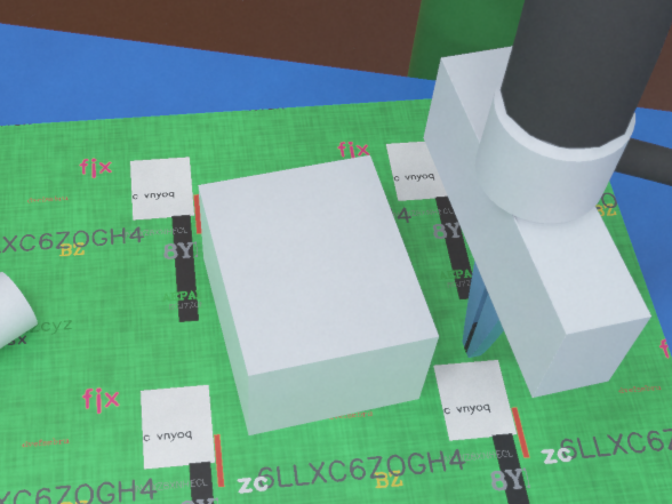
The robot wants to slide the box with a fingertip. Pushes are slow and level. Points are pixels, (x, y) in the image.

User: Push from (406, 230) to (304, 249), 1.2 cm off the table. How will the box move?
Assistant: It slides, and turns counterclockwise by about 20° (seen from above).
